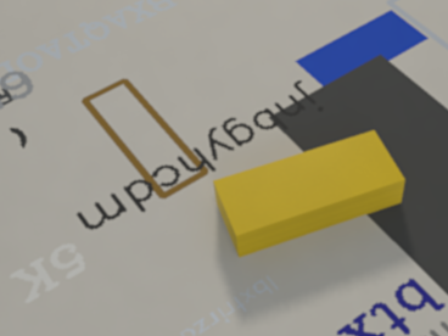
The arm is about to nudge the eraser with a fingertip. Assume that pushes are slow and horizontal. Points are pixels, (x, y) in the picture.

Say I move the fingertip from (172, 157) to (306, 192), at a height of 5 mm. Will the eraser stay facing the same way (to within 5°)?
No.
